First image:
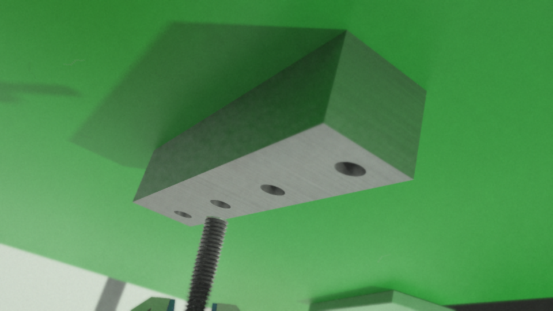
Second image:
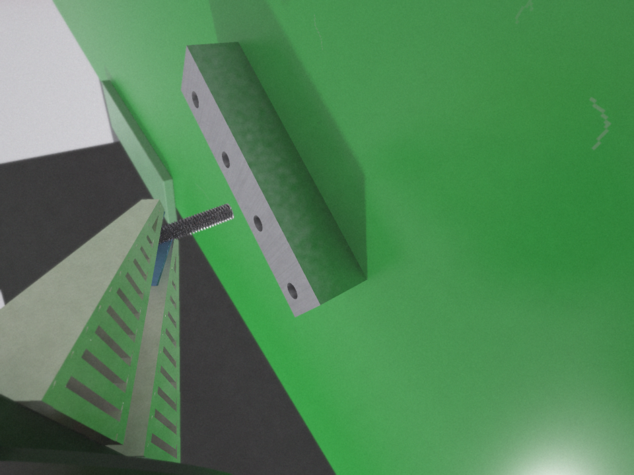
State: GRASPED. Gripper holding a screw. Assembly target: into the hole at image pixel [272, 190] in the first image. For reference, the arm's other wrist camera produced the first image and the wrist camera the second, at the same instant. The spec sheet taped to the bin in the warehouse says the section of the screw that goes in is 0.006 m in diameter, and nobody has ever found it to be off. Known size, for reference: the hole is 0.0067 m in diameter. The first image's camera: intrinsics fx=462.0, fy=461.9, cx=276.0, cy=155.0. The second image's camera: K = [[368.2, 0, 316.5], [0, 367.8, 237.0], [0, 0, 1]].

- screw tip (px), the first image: (217, 219)
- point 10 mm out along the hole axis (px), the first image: (262, 226)
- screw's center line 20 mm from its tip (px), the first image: (197, 302)
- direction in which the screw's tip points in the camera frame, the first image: [0.19, -0.91, 0.36]
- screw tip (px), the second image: (230, 210)
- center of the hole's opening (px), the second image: (258, 223)
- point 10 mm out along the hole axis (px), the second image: (234, 231)
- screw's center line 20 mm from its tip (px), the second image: (172, 231)
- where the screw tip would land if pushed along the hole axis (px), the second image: (259, 201)
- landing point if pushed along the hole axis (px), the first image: (231, 177)

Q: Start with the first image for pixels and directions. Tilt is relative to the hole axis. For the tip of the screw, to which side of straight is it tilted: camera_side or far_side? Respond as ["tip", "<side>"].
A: ["tip", "camera_side"]

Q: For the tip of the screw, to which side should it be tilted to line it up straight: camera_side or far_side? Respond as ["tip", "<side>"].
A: ["tip", "far_side"]

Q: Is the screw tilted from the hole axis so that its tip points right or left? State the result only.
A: left

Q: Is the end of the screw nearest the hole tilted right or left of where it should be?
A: left
